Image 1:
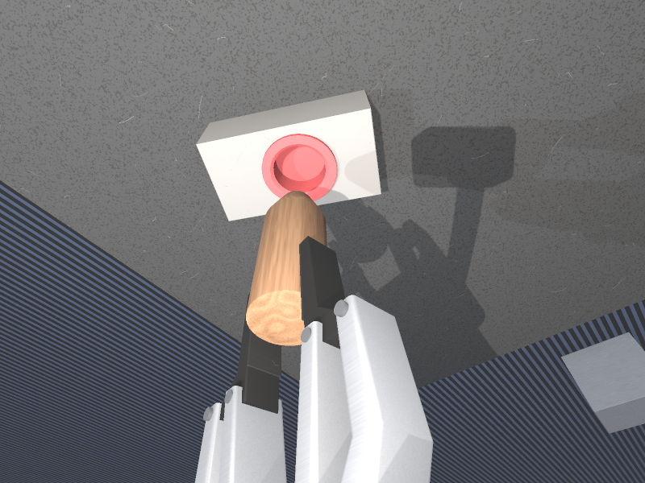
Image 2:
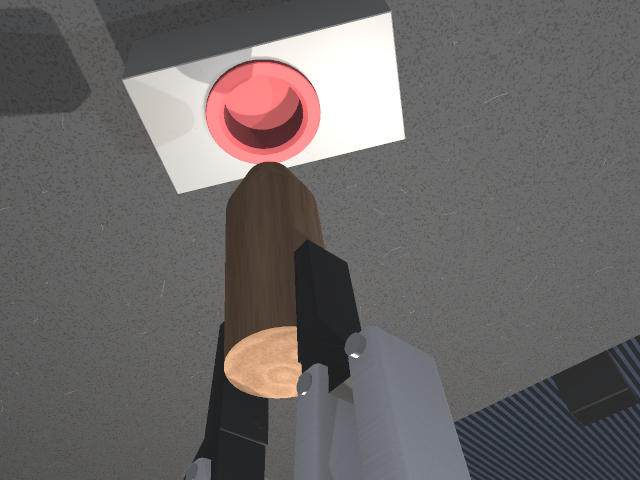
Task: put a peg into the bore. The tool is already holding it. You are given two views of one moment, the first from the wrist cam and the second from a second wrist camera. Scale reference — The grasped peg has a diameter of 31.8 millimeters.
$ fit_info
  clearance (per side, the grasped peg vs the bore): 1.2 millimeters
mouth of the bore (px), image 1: (299, 171)
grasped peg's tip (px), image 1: (296, 204)
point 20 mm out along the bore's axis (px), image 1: (298, 186)
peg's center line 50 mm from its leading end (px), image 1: (292, 263)
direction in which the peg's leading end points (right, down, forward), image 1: [0.00, -0.60, 0.80]
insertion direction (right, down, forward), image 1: [0.00, -0.60, 0.80]
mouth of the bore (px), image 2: (264, 117)
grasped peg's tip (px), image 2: (269, 180)
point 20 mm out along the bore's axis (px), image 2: (266, 142)
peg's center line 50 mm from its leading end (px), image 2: (277, 276)
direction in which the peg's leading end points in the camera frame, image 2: [-0.12, -0.67, 0.73]
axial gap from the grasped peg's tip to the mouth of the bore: 43.4 mm
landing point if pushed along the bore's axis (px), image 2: (263, 121)
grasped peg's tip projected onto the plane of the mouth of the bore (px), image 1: (299, 168)
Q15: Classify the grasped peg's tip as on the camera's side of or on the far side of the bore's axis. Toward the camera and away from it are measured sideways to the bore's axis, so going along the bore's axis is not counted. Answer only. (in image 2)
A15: far side
